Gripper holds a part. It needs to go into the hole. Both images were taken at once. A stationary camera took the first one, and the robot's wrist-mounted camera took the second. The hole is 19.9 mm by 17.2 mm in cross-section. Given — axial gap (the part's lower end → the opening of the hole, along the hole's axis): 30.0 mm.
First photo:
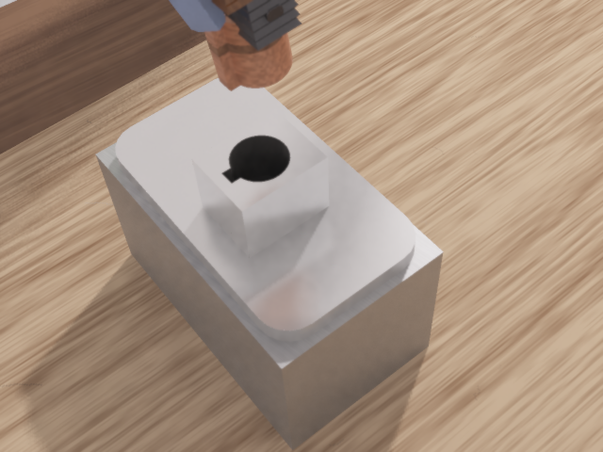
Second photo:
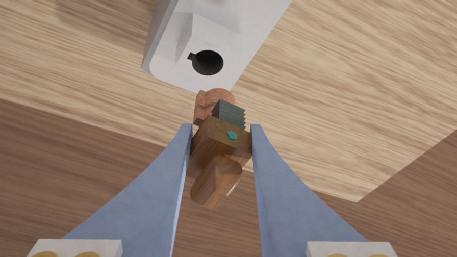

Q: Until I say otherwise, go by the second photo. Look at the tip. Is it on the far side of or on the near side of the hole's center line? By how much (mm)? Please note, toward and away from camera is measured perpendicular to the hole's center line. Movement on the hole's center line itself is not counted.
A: 0 mm
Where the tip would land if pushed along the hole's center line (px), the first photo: (269, 145)
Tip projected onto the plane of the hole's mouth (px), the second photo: (217, 63)
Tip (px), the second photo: (218, 101)
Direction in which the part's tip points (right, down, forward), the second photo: [0.00, -0.66, 0.75]

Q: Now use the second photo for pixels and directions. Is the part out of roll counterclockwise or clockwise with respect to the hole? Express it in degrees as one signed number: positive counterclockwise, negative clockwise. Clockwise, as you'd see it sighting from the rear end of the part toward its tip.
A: -1
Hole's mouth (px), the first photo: (259, 158)

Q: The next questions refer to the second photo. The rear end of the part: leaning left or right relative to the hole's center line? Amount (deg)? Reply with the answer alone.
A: Left, 2 degrees

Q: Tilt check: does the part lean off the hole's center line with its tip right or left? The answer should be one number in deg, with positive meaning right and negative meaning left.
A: 2
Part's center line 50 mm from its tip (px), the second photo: (215, 180)

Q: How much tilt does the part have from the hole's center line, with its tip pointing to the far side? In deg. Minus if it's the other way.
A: 5

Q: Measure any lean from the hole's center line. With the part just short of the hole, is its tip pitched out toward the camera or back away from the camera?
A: Back away from the camera
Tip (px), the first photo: (260, 66)
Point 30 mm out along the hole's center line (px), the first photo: (249, 79)
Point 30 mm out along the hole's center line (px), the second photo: (207, 100)
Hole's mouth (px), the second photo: (207, 63)
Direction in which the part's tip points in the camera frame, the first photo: [0.15, 0.59, 0.79]

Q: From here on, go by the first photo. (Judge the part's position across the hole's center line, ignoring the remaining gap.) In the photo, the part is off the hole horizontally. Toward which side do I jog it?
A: The left side

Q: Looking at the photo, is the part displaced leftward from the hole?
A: No

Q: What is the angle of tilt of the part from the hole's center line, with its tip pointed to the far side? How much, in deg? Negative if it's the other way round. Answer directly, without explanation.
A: -1

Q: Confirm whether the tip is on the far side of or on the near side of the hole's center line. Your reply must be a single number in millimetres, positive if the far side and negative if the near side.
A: 4

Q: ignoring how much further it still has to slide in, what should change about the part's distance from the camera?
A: make it closer
